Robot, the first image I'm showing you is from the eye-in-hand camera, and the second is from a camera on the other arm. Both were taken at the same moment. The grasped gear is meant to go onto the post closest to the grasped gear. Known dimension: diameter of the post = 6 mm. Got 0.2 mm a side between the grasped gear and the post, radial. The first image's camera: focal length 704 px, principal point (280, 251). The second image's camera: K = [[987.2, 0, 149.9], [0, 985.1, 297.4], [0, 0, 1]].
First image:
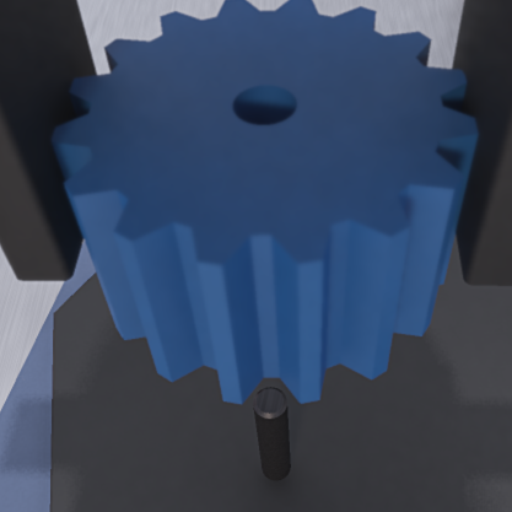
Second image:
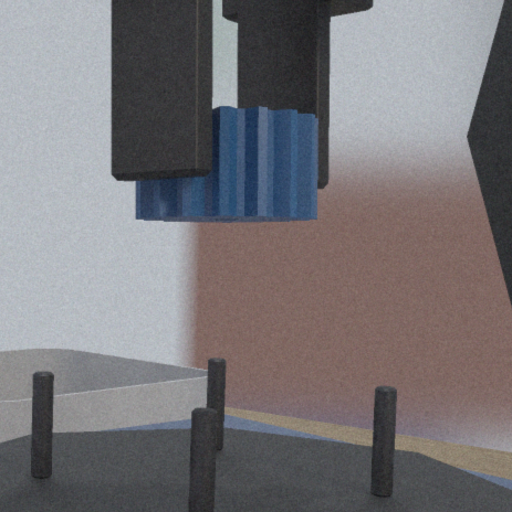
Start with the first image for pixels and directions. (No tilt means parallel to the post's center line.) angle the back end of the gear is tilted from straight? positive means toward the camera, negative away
-2.0°
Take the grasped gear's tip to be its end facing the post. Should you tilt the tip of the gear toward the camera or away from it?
away
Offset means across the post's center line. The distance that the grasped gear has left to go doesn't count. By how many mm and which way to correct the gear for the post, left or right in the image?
2.2 mm left
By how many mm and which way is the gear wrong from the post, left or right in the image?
2.2 mm right
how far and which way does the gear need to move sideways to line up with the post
2.2 mm left
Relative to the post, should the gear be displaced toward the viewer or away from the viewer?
Away from the viewer
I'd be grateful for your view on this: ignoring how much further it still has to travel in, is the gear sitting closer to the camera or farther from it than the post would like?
closer
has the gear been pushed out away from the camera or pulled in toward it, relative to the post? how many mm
pulled in toward the camera, 2.6 mm
